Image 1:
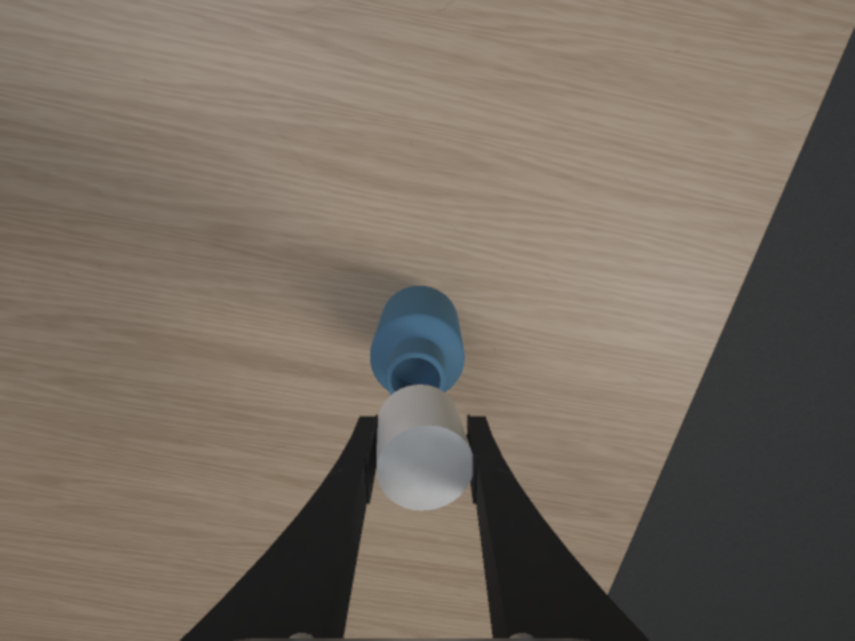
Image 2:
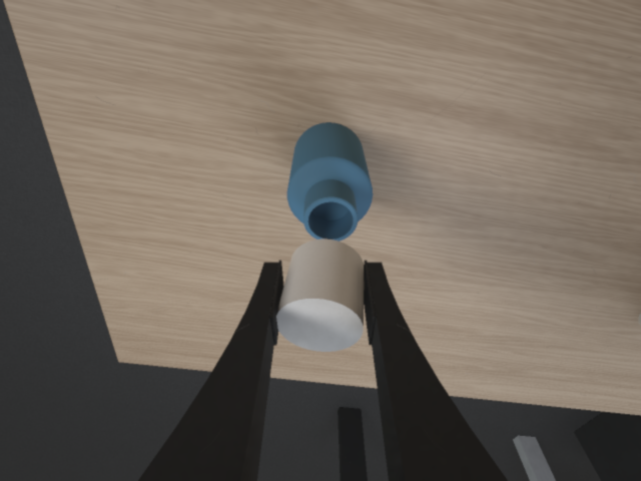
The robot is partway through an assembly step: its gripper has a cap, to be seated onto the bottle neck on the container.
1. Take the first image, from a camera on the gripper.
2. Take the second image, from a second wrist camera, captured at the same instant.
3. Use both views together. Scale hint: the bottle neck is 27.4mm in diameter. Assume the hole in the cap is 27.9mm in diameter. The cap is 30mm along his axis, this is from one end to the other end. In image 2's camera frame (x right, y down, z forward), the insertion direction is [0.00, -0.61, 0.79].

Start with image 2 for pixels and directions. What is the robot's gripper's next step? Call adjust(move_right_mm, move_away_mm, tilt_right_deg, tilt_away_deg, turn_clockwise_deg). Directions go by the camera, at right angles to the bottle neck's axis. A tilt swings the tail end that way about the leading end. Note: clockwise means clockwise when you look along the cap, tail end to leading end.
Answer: adjust(2.1, 0.2, 6, -3, 0)
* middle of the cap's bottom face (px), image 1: (418, 421)
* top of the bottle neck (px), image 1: (415, 380)
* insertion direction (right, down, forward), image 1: [0.00, -0.33, 0.94]
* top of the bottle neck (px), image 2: (330, 221)
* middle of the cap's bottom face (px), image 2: (327, 266)
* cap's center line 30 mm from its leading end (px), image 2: (319, 326)
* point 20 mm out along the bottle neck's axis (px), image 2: (331, 246)
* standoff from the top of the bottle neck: 34.0 mm
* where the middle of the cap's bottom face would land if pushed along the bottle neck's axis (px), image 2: (326, 221)
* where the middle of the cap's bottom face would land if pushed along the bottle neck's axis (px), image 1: (420, 380)
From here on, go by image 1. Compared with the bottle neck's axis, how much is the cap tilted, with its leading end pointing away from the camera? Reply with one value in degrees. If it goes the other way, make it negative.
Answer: 3
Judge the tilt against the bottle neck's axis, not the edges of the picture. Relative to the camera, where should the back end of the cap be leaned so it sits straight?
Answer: Away from the camera
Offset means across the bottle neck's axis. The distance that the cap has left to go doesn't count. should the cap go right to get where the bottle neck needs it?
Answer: no
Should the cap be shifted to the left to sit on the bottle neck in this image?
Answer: Yes
